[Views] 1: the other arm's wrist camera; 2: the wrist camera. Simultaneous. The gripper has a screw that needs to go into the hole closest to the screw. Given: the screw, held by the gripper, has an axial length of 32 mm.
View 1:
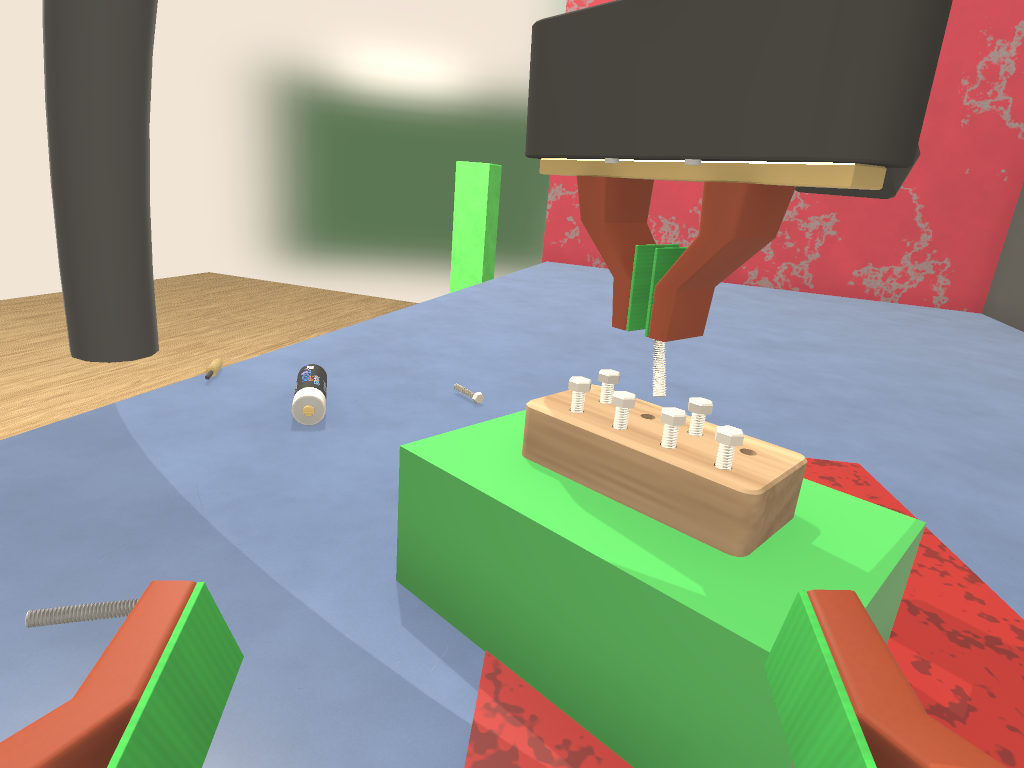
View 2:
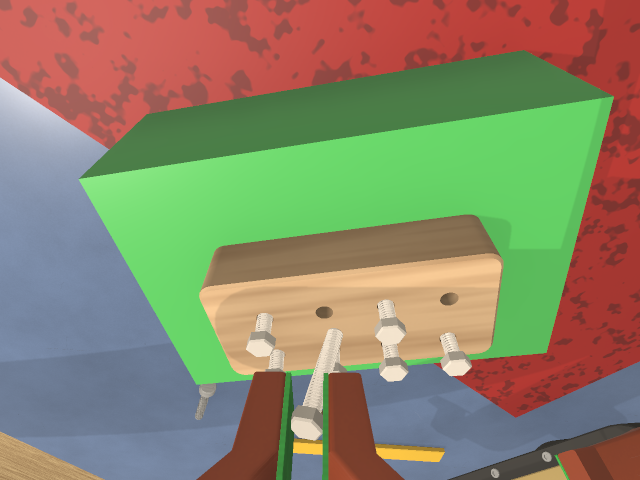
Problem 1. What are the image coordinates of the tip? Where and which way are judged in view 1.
[659, 396]
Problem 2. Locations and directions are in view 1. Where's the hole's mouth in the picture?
[648, 416]
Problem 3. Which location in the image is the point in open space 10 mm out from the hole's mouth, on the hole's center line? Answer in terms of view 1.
[652, 391]
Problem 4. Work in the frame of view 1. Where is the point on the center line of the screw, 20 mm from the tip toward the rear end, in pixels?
[659, 341]
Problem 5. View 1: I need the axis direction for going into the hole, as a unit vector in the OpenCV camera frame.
[-0.08, 0.95, 0.31]
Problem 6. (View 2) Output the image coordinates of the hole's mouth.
[324, 312]
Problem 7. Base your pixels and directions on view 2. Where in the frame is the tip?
[335, 333]
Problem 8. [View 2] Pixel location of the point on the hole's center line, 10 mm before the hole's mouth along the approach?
[324, 337]
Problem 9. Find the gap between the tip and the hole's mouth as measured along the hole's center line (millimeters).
9.0 mm
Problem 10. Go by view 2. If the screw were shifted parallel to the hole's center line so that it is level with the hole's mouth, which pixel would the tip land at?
[334, 311]
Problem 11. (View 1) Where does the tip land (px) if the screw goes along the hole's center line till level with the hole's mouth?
[655, 419]
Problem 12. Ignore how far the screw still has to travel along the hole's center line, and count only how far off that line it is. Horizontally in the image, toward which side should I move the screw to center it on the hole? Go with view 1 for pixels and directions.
The left.
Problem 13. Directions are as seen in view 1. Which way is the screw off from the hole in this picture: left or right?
right
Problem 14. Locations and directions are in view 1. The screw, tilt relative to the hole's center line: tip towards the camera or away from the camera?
towards
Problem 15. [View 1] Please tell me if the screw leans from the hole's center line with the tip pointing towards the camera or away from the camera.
towards
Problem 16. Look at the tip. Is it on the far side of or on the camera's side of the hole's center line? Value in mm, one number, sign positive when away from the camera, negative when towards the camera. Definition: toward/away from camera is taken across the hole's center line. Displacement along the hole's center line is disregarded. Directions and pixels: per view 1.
-1.6
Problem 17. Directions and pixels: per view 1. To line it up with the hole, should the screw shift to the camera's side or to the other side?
the other side
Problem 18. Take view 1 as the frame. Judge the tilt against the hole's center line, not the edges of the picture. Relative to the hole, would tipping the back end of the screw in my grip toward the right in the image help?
Yes
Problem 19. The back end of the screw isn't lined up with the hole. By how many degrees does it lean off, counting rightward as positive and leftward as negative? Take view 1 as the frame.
-9°
